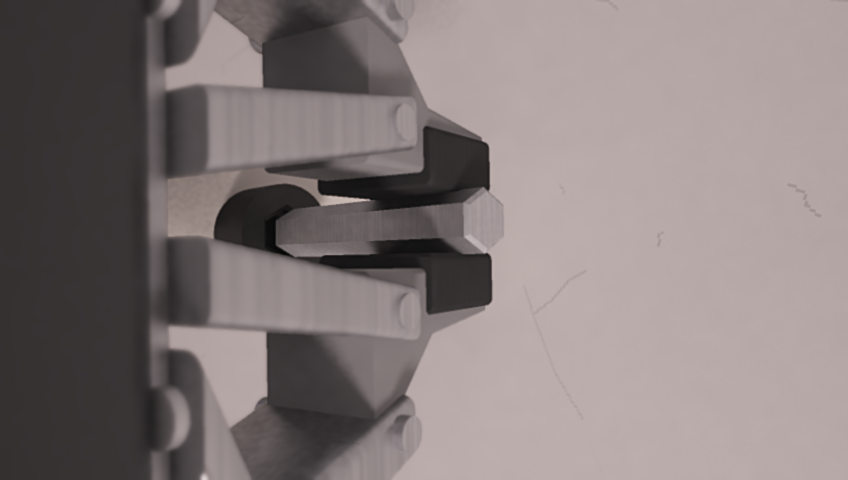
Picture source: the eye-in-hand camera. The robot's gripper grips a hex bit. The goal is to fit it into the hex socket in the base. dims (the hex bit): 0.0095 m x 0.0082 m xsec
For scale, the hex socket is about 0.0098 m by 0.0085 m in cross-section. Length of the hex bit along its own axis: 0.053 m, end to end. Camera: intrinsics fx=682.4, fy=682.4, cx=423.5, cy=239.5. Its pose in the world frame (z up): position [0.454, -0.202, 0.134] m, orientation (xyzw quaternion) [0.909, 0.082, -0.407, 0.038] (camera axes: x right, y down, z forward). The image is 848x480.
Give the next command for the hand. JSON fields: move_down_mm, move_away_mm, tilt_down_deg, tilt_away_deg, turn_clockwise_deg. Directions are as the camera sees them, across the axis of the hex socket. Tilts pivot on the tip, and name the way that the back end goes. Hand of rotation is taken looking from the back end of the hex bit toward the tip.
{"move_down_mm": -0.1, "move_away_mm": 0.0, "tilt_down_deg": 0, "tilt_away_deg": 0, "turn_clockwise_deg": 0}
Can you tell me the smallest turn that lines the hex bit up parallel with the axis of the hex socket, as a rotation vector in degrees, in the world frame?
[0, 0, 0]
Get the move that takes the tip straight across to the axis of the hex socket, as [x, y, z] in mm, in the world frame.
[0.0, 0.1, 0.0]
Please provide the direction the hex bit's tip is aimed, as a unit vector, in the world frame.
[-0.98, -0.21, 0.00]
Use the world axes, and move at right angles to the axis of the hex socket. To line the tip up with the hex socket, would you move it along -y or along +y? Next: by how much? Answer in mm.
0.1 mm +y
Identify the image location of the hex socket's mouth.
[287, 233]
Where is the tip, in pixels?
[292, 233]
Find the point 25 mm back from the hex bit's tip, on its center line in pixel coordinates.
[368, 227]
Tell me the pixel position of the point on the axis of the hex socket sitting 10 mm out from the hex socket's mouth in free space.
[314, 231]
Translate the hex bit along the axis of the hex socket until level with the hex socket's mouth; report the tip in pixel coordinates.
[287, 233]
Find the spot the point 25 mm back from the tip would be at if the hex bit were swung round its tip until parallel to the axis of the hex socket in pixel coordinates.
[368, 228]
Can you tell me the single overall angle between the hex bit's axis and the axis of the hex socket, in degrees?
0
